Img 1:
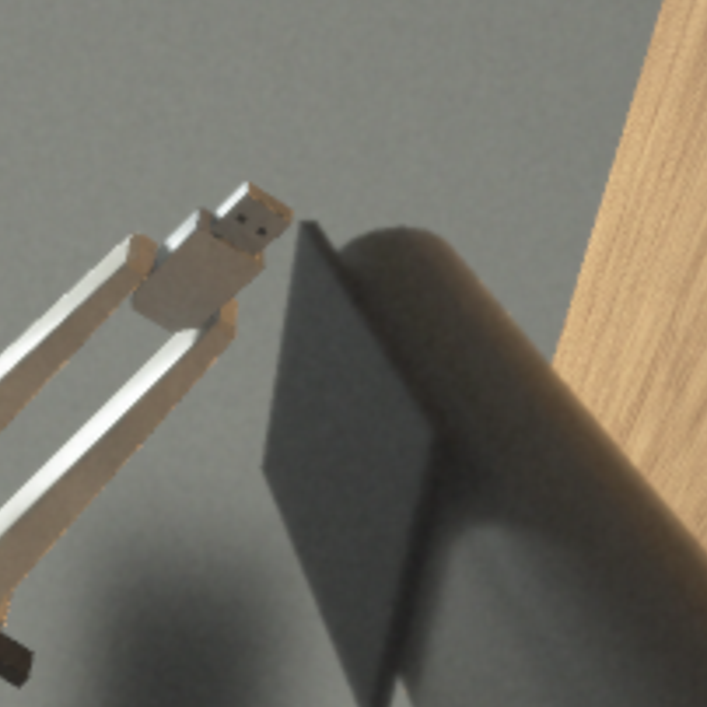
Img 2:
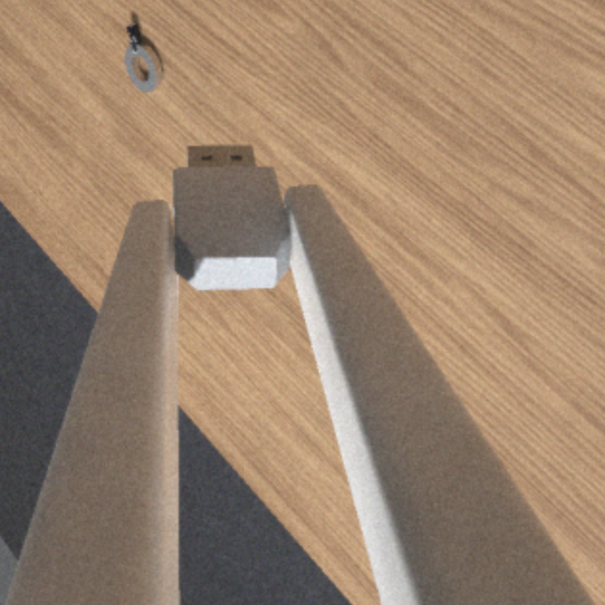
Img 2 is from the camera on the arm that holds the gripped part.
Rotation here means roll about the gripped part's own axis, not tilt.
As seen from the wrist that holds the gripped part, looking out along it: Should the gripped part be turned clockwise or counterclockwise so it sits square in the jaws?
Counterclockwise

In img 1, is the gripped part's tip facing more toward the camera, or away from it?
Toward
